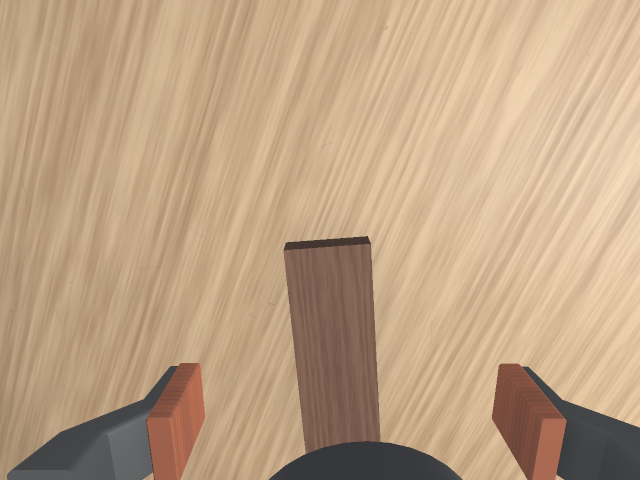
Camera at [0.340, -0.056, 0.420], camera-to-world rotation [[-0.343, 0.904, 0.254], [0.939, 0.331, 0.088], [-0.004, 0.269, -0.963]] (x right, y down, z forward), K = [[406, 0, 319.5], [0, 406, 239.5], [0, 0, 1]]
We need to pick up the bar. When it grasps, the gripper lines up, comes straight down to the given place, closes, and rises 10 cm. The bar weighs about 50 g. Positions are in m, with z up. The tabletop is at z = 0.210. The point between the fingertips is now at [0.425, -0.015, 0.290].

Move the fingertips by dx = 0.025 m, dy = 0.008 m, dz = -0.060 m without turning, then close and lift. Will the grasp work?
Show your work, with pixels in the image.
Open fingertips: [236, 362] and [439, 363]
Their height above the table: 0.019 m
Way in: clear.
Between the pads: nothing. They close 0.005 m short of it.
Answer: No.

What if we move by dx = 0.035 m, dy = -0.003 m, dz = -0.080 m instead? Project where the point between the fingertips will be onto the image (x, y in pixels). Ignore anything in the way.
[313, 352]

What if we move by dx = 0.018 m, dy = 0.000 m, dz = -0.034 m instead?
[329, 376]
